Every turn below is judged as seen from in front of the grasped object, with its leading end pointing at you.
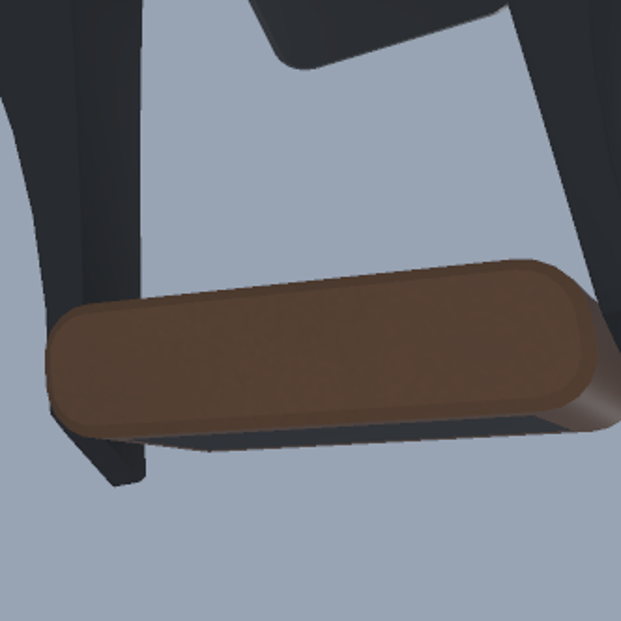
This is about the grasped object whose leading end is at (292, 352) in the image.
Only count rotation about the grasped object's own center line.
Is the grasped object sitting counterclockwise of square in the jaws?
no
